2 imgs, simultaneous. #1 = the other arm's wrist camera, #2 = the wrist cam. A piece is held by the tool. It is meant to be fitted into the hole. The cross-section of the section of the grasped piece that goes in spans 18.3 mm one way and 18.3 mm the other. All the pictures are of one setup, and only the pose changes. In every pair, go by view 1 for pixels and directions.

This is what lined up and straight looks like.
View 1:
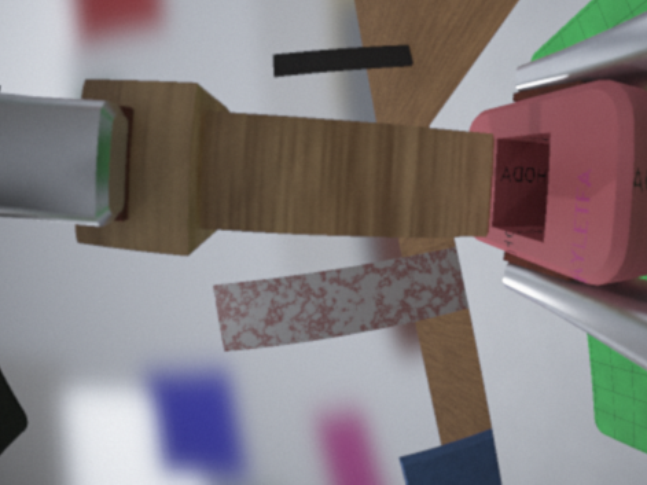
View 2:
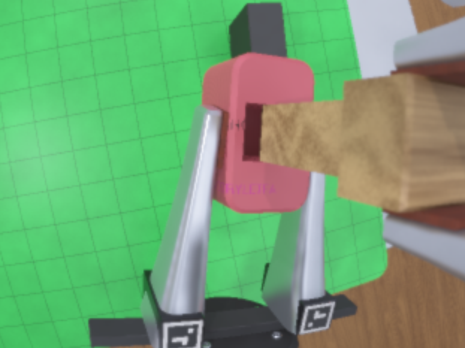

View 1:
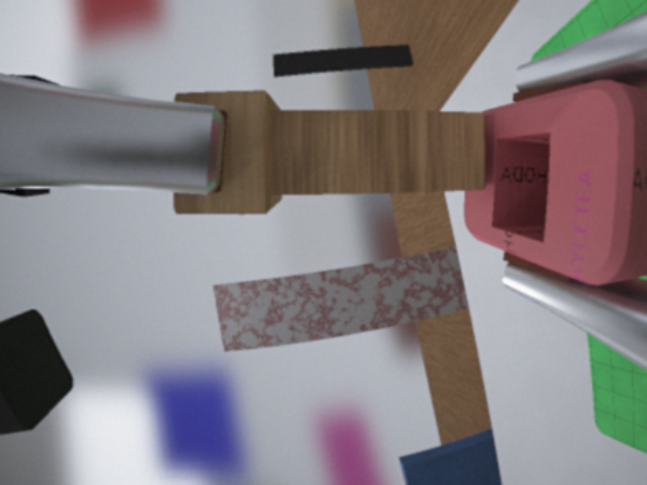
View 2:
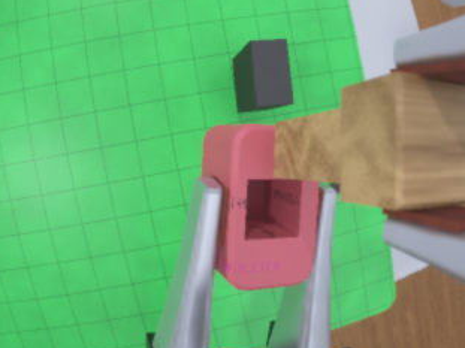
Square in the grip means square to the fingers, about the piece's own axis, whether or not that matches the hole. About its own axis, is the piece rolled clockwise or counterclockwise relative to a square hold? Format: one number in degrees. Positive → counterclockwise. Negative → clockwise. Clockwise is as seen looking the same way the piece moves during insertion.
0
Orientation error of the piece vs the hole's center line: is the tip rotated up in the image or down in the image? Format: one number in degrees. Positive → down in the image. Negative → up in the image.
-4
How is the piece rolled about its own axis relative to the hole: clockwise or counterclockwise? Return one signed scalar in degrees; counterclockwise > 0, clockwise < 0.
0
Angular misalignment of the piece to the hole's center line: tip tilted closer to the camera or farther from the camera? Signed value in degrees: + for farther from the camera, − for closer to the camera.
-4
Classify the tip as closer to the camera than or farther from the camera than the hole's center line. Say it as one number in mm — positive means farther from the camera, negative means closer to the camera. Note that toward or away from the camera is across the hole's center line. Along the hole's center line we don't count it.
20.5
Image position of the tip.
(472, 152)
